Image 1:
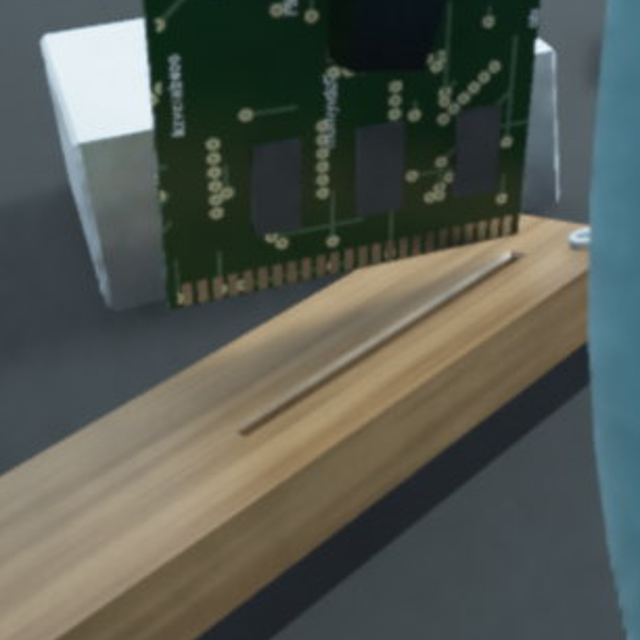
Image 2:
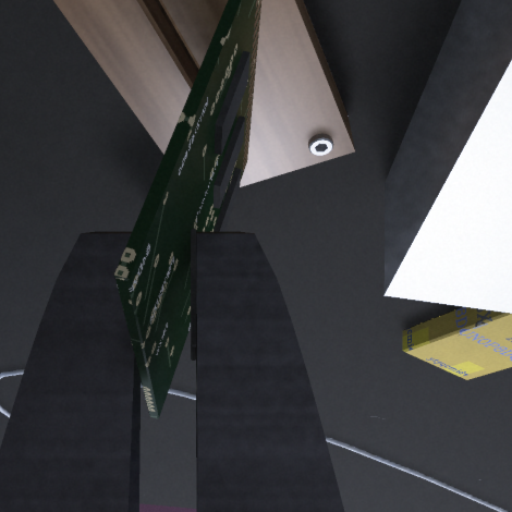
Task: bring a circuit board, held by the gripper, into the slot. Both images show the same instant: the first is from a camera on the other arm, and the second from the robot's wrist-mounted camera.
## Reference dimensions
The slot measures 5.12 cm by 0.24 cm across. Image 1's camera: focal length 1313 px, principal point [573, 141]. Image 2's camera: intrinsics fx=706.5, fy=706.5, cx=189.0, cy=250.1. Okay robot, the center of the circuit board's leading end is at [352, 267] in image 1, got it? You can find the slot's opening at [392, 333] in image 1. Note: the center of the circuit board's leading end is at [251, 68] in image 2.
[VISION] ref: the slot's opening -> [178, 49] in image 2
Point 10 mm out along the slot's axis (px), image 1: [377, 266]
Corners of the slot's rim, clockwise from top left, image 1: [234, 428], [510, 252], [522, 255], [246, 433]
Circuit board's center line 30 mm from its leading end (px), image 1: [354, 83]
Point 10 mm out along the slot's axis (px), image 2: [178, 89]
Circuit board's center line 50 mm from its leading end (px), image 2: [149, 342]
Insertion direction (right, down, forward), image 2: [-0.01, -0.81, 0.59]
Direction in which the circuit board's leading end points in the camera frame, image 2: [0.31, -0.84, 0.45]
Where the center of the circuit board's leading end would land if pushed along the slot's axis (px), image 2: [249, 45]
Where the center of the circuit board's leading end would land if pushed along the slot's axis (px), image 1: [361, 304]
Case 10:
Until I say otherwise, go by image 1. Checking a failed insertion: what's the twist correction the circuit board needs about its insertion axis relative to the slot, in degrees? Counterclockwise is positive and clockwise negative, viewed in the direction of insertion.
25.1°
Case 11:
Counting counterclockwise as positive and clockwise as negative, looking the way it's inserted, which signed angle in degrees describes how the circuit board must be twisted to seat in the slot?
25.1°
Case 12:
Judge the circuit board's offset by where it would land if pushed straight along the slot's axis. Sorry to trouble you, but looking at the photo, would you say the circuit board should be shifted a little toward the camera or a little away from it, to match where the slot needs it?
toward
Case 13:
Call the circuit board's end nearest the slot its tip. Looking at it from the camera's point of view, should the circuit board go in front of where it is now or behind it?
front
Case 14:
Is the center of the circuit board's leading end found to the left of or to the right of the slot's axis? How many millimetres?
Left, 3 mm
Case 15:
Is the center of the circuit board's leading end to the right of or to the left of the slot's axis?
Left
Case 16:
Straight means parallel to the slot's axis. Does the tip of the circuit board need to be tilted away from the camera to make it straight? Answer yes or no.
no
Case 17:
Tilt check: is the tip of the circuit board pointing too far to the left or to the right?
left
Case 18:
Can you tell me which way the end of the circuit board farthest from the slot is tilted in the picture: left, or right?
Right
